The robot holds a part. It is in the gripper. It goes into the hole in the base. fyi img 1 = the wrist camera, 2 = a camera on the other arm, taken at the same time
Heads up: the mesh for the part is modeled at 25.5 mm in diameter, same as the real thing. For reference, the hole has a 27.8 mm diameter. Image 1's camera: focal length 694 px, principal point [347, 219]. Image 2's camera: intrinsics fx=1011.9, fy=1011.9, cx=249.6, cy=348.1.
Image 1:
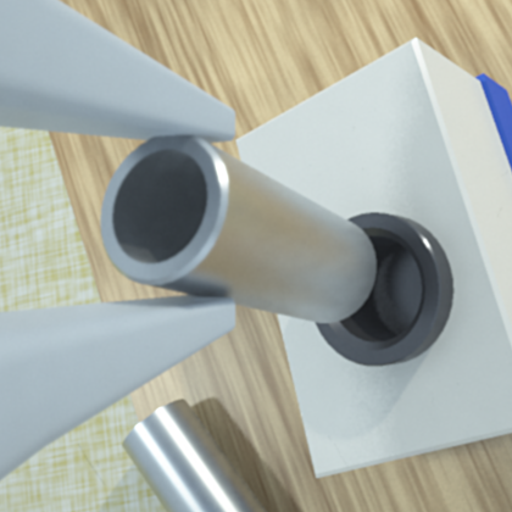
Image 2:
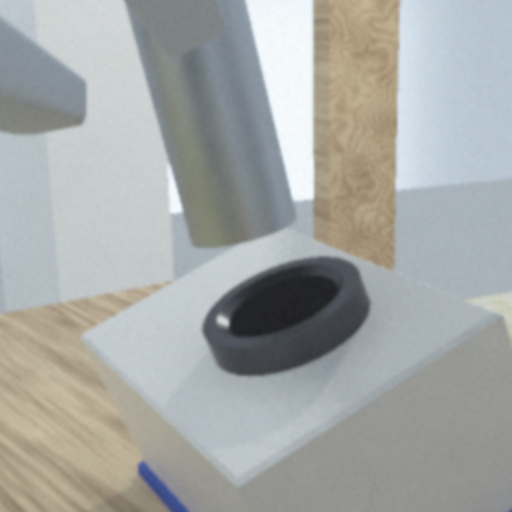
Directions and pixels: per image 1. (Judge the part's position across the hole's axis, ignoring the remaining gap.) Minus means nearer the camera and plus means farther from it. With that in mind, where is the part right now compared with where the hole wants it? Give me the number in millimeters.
+1.5 mm
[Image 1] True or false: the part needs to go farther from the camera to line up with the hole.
False
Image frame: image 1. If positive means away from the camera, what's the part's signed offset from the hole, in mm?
+1.5 mm
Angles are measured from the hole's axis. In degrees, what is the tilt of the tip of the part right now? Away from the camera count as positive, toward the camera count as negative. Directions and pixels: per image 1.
+8°
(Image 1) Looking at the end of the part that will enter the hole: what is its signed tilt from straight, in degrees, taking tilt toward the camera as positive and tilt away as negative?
-8°
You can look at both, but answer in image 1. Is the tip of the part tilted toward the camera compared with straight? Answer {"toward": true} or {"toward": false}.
{"toward": false}
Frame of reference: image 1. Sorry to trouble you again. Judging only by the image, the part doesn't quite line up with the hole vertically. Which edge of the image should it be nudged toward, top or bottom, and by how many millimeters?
Bottom, 4.2 mm
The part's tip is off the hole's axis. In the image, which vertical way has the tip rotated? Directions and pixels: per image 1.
Down
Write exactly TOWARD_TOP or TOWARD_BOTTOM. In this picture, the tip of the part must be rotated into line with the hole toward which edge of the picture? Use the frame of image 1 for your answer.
TOWARD_TOP
